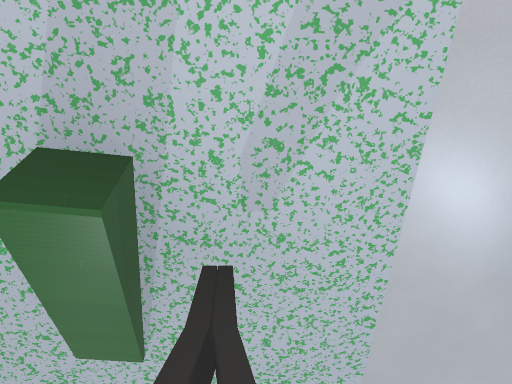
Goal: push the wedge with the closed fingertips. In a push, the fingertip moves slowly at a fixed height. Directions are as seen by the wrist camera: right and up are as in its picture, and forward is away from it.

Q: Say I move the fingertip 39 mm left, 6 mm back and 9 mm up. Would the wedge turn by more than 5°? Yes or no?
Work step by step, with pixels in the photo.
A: The push goes from [219, 289] to [79, 262].
In the photo, it goes mostly left.
The center of mass is at [87, 263]. Projected to the push's height, it's at [78, 279].
The push's line passes above the center of mass.
Pushing left, above the center of mass, turns it counterclockwise.
Answer: Yes
